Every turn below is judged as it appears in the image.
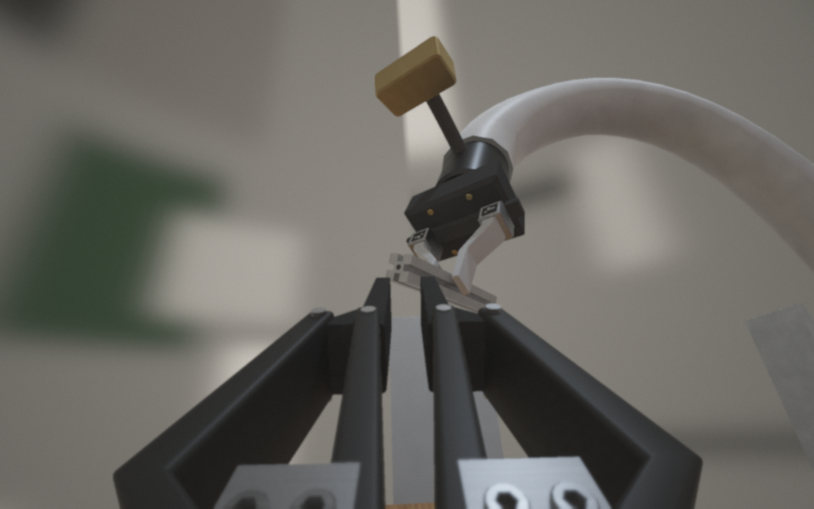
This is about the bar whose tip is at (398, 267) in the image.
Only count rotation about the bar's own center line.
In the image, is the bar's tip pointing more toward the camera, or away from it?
Toward
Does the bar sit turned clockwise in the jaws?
Yes
